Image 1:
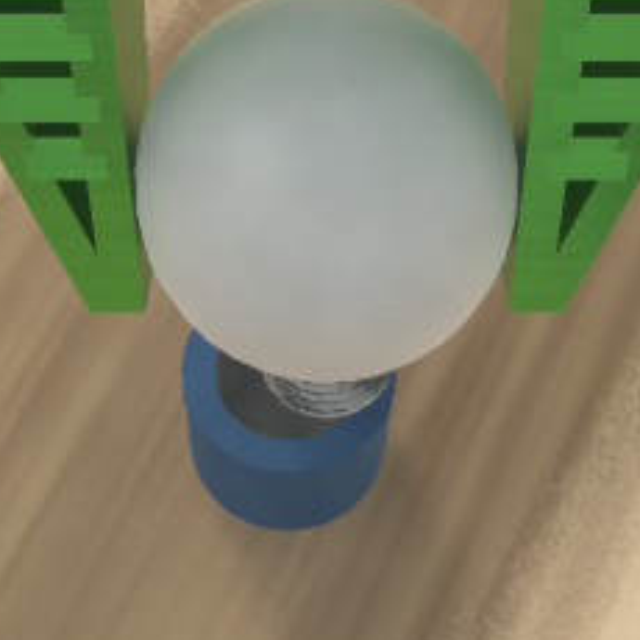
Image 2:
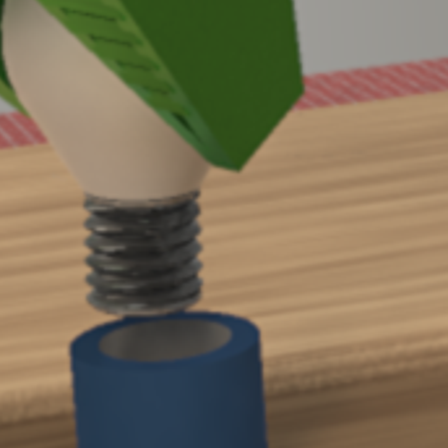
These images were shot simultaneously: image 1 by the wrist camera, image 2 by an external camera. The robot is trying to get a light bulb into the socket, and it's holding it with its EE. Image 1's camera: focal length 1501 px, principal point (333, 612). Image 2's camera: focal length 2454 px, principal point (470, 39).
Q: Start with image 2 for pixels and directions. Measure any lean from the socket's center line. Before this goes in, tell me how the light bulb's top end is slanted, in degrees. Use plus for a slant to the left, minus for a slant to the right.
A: -2°
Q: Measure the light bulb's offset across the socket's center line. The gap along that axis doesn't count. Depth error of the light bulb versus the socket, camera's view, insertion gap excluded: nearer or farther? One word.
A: farther
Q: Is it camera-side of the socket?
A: No.
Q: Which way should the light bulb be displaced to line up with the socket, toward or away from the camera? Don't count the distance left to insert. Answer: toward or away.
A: toward
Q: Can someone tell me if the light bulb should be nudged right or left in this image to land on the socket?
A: It should be nudged right.
